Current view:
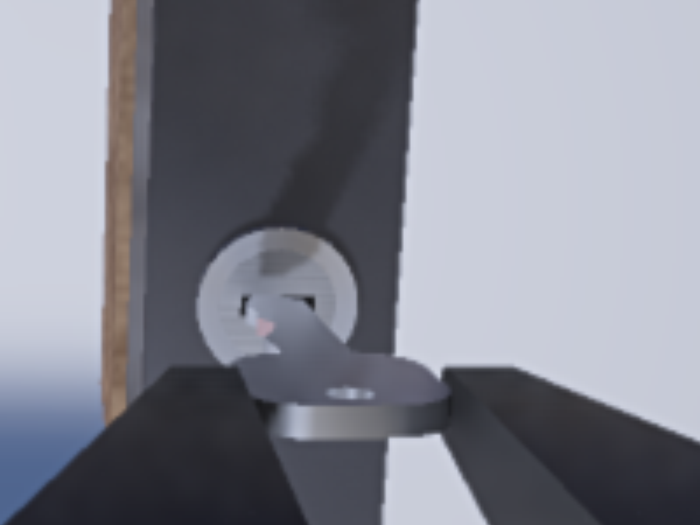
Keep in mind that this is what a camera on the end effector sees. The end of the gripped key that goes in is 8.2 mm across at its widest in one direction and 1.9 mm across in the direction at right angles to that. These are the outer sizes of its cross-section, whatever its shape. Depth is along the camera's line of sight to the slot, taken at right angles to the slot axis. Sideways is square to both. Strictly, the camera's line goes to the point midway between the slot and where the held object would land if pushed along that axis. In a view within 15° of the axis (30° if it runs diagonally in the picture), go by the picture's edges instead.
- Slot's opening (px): (277, 306)
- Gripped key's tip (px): (263, 303)
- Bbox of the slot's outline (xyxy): [240, 294, 315, 317]
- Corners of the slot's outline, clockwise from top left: (241, 294), (315, 296), (313, 317), (240, 316)
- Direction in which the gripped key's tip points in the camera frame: [-0.03, -0.14, 0.99]
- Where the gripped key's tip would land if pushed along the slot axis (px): (258, 293)
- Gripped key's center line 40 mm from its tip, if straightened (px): (325, 427)

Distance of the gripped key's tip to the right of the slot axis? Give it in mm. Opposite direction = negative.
-1

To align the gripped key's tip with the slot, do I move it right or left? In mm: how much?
Right, 1 mm

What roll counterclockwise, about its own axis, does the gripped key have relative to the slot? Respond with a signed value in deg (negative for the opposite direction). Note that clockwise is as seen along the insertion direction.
1

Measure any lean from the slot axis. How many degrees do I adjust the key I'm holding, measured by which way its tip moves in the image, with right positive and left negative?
3°

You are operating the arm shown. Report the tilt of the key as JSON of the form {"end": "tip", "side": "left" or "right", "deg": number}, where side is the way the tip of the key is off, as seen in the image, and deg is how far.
{"end": "tip", "side": "left", "deg": 3}

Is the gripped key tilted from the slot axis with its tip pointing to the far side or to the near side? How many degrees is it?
Far side, 3°

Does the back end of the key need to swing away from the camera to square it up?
Yes

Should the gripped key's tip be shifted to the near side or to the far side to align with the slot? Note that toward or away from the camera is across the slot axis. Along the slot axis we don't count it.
Far side

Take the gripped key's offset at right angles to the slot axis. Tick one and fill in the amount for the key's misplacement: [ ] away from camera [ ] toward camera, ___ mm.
Toward camera, 2 mm
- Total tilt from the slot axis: 5°
